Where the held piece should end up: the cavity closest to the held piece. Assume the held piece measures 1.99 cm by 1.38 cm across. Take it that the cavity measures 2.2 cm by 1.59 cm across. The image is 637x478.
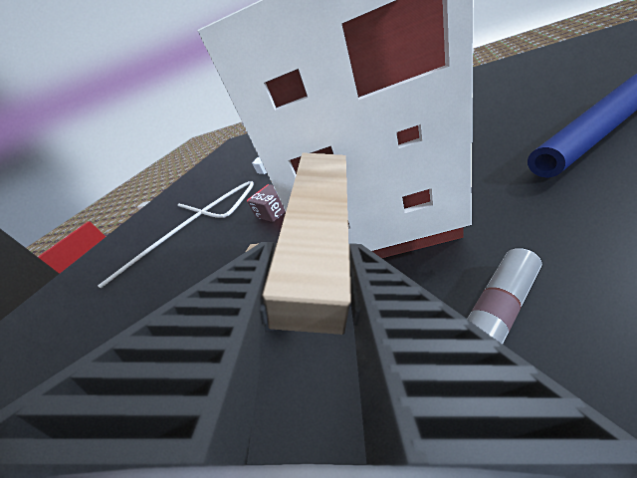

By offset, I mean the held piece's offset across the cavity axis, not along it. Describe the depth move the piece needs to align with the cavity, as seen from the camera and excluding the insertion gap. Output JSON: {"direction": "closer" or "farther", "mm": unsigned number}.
{"direction": "farther", "mm": 2.5}
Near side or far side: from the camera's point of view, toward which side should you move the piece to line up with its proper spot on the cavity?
Far side
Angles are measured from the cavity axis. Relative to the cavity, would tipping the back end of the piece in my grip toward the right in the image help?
Yes
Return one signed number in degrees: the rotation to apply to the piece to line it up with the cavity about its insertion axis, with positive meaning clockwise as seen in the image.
-20.7
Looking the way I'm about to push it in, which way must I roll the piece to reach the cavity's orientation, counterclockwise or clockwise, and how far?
Counterclockwise, 20.7°.
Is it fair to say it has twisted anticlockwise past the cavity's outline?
No
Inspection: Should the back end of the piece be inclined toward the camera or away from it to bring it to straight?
The back end should be inclined 2.7° toward the camera.
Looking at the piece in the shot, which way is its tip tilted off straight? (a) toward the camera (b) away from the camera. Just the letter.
a
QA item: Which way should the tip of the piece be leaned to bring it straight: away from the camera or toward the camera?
The tip should be leaned 2.7° away from the camera.
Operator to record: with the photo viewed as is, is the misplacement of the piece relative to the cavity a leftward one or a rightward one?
Rightward
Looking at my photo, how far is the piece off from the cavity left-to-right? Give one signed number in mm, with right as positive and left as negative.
+4.2 mm
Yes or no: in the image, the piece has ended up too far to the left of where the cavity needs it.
No
